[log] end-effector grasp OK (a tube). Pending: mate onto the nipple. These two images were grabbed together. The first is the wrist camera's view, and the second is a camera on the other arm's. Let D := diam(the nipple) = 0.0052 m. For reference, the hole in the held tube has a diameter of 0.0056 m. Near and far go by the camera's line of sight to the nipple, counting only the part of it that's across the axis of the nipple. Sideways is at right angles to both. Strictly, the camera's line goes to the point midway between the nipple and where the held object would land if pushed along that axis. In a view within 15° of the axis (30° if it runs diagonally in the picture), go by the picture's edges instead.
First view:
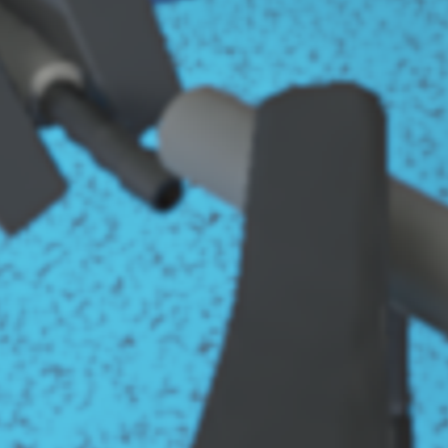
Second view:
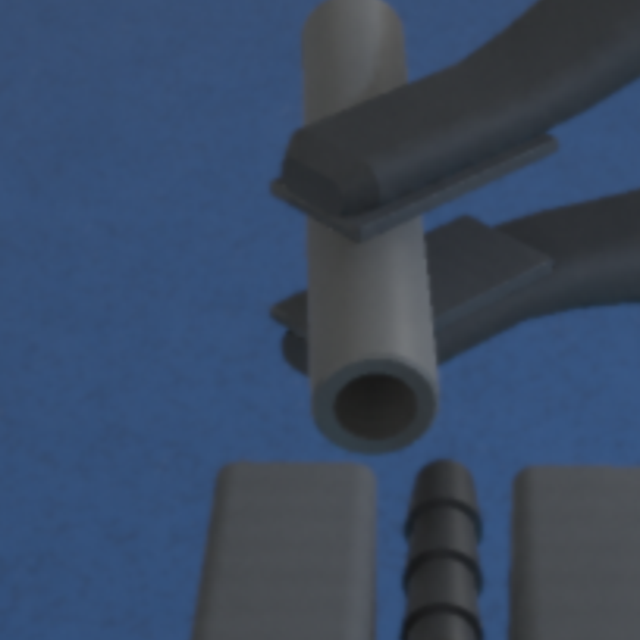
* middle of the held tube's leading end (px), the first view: (194, 128)
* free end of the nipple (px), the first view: (169, 196)
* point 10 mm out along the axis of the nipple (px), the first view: (236, 253)
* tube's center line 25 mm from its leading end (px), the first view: (407, 247)
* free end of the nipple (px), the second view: (444, 484)
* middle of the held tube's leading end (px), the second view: (375, 407)
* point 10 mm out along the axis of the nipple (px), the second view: (445, 398)
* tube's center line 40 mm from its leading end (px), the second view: (355, 89)
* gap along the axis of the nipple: 0.6 mm
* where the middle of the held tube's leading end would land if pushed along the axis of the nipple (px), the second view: (375, 412)
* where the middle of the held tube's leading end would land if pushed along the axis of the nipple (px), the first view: (190, 125)
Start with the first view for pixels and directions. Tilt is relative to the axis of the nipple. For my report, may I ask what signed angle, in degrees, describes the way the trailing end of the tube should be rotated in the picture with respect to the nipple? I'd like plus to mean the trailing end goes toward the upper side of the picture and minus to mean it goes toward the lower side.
-6°
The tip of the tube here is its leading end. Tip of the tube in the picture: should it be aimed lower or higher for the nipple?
higher
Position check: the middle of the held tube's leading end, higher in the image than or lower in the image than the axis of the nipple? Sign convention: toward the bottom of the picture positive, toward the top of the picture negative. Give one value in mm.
-6.1
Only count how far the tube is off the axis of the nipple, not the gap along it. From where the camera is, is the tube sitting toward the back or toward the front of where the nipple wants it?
front
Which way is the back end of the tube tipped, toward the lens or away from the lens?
Toward the lens
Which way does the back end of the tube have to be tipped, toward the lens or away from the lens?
Away from the lens
